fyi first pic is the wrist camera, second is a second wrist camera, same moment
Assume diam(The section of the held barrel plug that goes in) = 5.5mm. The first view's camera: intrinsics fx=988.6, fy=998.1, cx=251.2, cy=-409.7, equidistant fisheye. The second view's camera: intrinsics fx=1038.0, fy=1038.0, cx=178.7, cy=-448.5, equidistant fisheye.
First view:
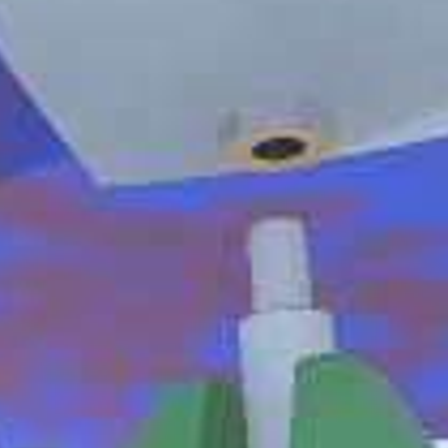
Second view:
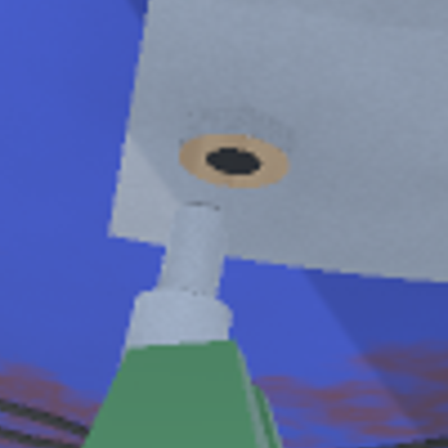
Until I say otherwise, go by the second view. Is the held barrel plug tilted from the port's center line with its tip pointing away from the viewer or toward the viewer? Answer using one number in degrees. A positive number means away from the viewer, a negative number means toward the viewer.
0.5

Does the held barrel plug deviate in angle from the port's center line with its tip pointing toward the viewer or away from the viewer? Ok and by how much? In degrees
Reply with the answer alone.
away, 0.5°

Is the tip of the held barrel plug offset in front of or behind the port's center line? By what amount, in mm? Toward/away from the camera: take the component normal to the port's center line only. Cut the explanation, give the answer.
in front, 1.7 mm

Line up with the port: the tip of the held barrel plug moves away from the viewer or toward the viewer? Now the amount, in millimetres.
away, 1.7 mm
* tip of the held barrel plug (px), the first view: (275, 222)
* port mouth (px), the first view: (279, 149)
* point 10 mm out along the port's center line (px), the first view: (288, 235)
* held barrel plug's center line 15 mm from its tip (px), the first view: (288, 358)
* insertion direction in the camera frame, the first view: [-0.08, -0.53, 0.84]
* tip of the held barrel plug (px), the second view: (203, 211)
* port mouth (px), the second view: (233, 161)
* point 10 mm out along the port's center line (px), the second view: (220, 244)
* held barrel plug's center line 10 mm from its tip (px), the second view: (185, 299)
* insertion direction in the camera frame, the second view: [0.16, -0.43, 0.89]
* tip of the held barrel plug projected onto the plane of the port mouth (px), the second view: (213, 151)
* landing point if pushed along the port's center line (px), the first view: (268, 160)
